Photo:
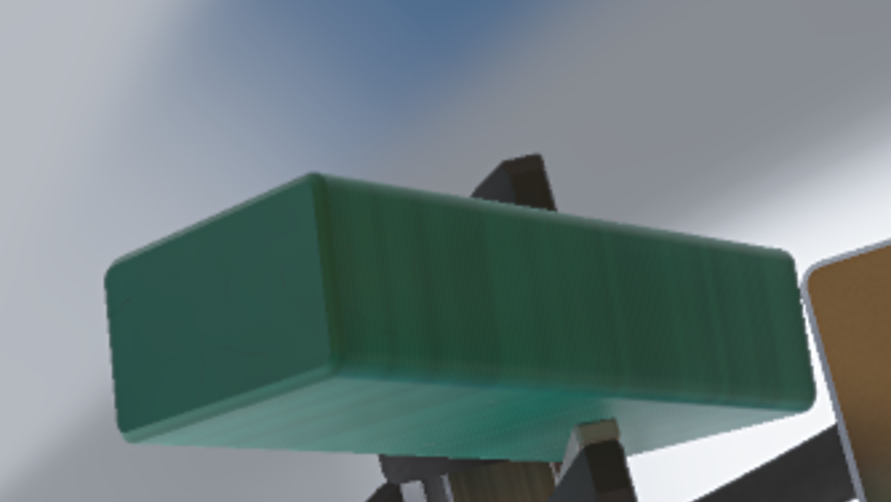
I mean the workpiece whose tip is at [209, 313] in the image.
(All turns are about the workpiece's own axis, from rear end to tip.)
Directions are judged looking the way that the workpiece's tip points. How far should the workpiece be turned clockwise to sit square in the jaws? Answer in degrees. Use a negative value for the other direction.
8
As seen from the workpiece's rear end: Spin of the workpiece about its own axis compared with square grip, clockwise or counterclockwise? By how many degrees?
8° counterclockwise
